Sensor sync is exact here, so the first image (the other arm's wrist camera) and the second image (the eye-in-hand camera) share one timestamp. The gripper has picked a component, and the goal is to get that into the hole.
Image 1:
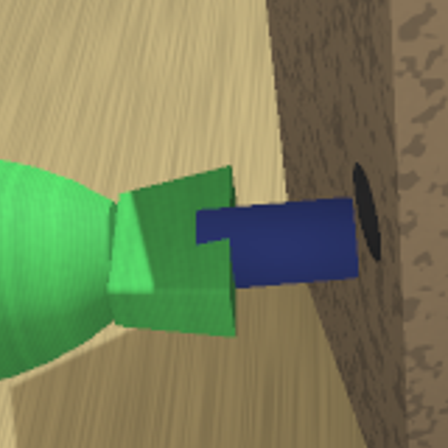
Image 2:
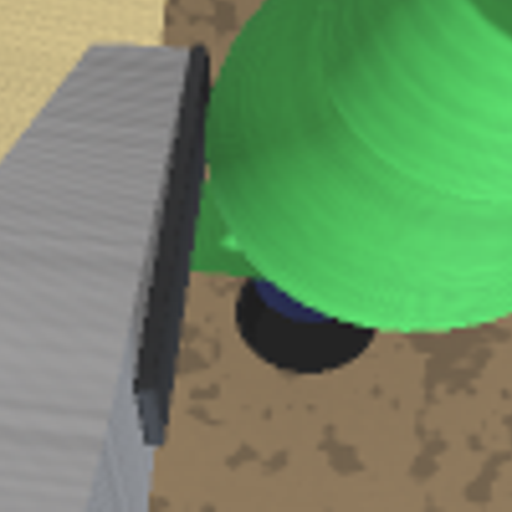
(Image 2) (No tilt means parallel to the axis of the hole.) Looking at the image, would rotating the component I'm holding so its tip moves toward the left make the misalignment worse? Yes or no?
Yes
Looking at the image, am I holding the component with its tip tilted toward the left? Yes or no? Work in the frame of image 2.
Yes
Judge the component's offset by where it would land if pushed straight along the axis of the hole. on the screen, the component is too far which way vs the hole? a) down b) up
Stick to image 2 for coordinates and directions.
b
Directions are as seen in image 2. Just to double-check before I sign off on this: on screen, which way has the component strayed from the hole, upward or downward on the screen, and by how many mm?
Upward, 3 mm
